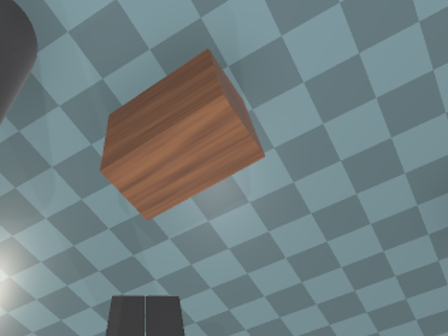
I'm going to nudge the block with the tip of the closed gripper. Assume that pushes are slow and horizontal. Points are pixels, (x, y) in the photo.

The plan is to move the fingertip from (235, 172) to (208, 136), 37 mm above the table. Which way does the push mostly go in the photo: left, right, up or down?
up

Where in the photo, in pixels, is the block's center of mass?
(178, 133)

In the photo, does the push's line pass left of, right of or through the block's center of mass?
Right of it

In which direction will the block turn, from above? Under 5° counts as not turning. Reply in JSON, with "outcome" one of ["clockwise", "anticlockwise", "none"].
{"outcome": "anticlockwise"}
